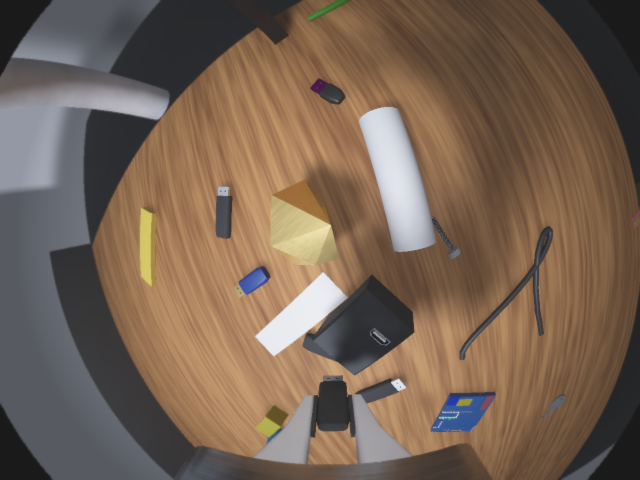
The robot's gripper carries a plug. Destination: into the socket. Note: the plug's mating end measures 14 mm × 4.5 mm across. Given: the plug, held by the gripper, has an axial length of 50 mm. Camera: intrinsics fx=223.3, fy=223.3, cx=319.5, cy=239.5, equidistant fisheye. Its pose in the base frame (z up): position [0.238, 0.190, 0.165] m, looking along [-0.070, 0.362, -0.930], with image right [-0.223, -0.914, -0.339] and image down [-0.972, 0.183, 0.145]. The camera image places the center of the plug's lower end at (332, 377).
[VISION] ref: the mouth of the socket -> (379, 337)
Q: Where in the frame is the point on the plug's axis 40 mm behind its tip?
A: (332, 415)
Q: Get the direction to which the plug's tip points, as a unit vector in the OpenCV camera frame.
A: [0.05, -0.02, 1.00]
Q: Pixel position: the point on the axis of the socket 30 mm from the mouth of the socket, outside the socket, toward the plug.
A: (373, 365)
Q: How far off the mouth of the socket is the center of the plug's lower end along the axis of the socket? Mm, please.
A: 13.4 mm
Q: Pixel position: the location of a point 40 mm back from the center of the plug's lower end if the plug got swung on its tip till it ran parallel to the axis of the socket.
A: (312, 417)
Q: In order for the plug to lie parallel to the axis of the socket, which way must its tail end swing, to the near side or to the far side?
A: Far side
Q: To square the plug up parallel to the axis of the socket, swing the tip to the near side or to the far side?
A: Near side
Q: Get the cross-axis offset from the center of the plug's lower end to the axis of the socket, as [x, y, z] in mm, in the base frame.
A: [25.3, -35.0, 0.0]
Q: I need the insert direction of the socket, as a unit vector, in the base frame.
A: [0.00, 0.00, -1.00]
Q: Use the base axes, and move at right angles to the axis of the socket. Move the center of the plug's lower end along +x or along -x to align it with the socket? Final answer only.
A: +x
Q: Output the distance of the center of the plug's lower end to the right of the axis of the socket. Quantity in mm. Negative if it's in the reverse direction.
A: -21.6
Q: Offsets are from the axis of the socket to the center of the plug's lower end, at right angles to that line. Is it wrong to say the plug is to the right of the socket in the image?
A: Yes
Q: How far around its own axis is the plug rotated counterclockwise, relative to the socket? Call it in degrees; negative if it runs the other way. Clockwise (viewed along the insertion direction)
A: 42
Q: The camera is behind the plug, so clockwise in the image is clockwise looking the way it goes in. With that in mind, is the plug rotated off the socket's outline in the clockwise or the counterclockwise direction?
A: It's rotated off in the counterclockwise direction.
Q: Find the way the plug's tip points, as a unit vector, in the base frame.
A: [-0.06, 0.31, -0.95]
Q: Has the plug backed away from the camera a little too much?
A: Yes
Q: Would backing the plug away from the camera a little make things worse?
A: Yes
